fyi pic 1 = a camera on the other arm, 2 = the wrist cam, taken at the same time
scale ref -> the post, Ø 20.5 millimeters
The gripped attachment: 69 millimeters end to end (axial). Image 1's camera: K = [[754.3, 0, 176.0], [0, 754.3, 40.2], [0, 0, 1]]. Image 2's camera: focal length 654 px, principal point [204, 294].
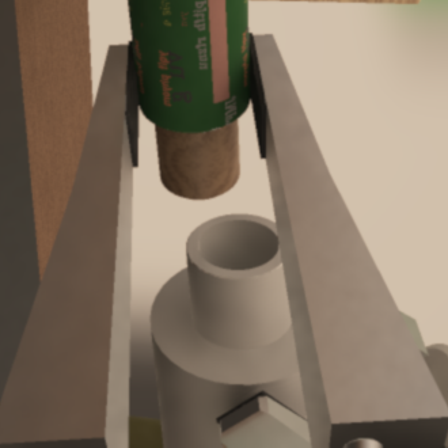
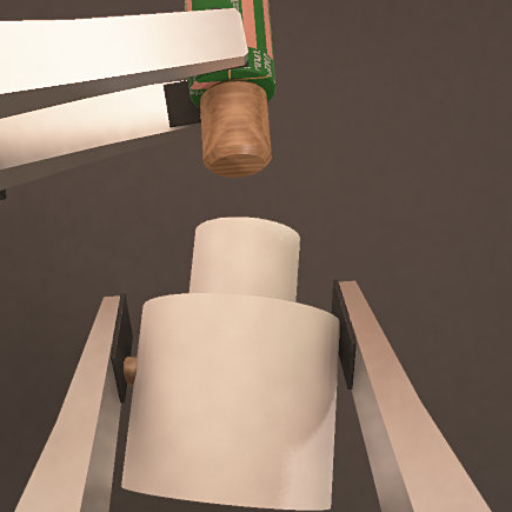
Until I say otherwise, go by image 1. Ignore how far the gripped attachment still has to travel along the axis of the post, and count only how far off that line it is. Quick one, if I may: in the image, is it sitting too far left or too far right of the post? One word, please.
right
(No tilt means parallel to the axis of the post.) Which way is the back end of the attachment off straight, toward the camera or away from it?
Toward the camera, by 9°.
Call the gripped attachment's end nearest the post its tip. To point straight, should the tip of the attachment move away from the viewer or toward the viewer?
toward
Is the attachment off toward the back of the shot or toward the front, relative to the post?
Toward the back
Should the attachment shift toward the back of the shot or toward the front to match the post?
Toward the front
